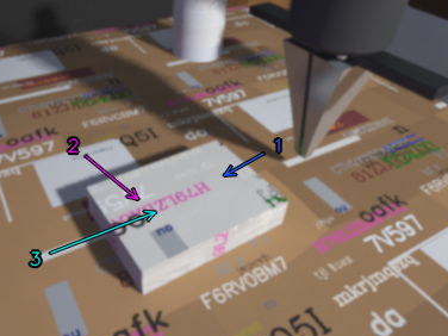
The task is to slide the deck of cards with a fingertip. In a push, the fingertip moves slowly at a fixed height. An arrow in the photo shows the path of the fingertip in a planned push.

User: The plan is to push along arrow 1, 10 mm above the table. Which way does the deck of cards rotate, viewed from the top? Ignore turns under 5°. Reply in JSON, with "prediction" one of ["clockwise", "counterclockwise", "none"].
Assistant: {"prediction": "none"}
